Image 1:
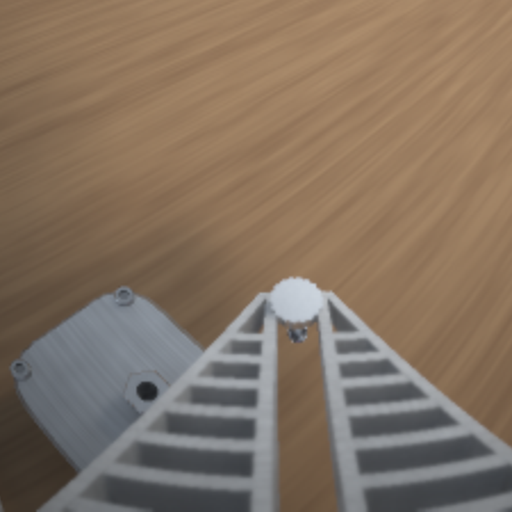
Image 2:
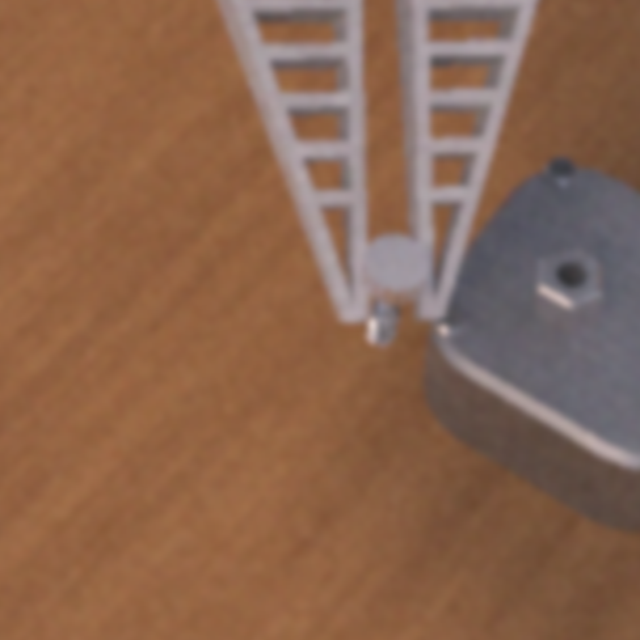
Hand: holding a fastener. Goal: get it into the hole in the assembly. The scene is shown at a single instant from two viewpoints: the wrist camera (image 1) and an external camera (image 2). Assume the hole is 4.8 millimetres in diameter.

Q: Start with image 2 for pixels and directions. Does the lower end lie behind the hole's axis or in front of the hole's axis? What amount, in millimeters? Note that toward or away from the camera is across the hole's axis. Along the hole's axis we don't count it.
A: 20.9 mm in front

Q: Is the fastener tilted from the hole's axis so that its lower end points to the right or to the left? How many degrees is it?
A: 4.3° left

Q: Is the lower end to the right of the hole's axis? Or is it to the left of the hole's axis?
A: left

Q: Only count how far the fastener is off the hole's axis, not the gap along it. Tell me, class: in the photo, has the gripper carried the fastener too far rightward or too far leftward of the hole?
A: It has carried it too far leftward.

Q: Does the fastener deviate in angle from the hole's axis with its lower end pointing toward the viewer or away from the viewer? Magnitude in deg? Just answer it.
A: 1.4° toward
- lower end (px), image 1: [297, 335]
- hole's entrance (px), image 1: [147, 391]
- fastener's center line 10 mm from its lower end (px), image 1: [297, 317]
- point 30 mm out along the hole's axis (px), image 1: [115, 343]
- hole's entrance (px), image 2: [571, 274]
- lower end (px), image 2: [380, 334]
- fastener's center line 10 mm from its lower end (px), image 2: [389, 295]
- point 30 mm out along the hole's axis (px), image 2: [593, 159]
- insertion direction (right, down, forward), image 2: [-0.04, 0.64, 0.77]
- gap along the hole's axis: 8.9 mm
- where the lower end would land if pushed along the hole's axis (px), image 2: [377, 366]
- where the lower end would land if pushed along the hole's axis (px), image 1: [295, 348]
